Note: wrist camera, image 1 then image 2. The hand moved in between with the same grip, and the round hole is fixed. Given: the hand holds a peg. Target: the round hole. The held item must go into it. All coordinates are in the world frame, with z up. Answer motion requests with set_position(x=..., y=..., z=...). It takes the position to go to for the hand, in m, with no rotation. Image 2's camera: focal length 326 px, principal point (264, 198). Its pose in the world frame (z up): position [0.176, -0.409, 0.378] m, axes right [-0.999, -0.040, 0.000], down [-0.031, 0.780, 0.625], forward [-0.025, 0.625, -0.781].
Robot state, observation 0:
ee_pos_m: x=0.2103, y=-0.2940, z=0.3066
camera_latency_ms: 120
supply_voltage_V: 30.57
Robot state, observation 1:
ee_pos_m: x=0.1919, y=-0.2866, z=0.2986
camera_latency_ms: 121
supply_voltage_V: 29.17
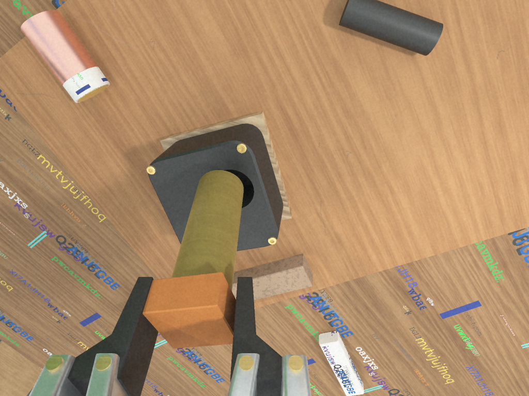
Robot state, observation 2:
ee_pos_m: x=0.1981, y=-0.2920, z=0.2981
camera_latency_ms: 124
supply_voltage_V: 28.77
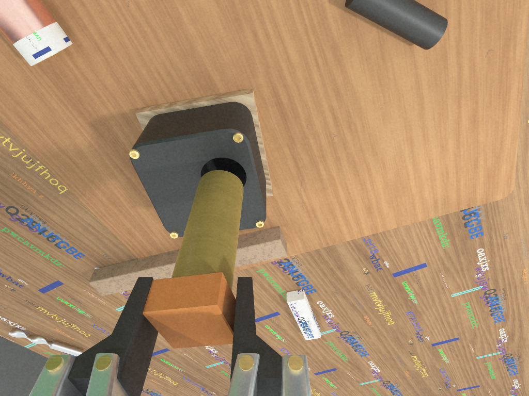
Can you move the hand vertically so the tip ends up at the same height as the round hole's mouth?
set_position(x=0.1981, y=-0.2920, z=0.2864)
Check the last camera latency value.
124 ms
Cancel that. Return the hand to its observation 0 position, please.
set_position(x=0.2103, y=-0.2940, z=0.3066)
